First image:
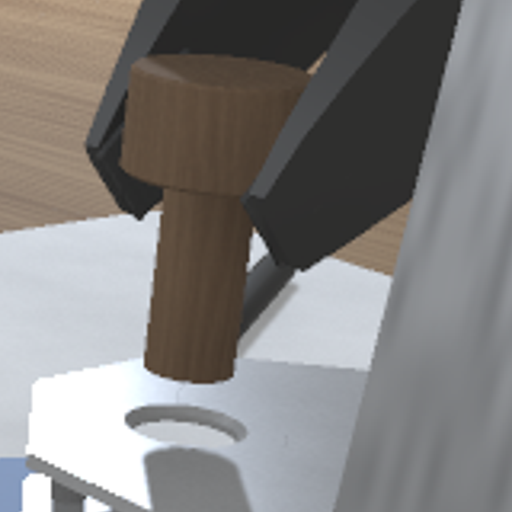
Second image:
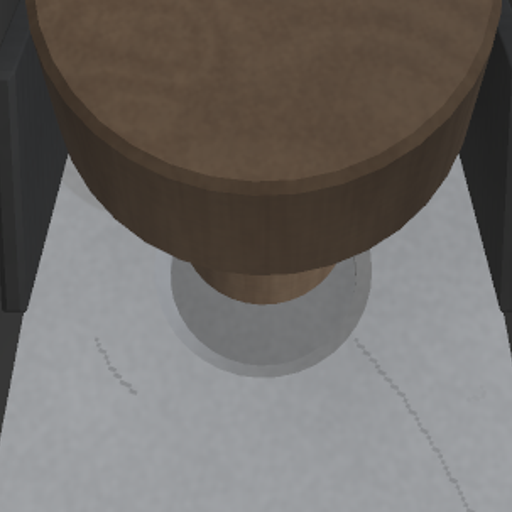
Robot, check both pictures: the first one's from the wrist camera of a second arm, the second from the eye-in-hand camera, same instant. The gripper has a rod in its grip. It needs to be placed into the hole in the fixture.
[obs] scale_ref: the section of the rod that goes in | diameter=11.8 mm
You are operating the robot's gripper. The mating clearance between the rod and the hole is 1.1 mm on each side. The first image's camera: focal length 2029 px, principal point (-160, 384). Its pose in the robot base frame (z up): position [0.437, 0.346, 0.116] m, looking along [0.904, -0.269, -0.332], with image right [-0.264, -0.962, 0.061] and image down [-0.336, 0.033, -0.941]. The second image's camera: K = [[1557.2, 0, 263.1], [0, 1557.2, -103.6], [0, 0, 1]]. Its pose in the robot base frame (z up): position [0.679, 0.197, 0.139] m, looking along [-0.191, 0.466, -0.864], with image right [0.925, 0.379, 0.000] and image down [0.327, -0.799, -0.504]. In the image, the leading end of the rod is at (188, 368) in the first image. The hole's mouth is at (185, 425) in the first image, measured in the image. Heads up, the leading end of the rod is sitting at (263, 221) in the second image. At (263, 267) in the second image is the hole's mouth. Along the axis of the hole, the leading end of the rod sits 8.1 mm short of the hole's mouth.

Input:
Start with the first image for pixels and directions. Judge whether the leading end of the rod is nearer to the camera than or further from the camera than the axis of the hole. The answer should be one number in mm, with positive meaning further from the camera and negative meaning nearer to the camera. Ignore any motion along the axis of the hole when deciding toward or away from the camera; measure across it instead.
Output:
-1
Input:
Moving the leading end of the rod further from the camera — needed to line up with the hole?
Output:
Yes
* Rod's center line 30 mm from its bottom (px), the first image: (216, 144)
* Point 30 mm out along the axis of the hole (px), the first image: (213, 205)
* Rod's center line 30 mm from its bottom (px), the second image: (263, 42)
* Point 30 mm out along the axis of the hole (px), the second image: (263, 113)
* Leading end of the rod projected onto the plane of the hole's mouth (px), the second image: (263, 256)
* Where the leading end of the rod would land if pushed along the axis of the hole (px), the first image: (181, 426)
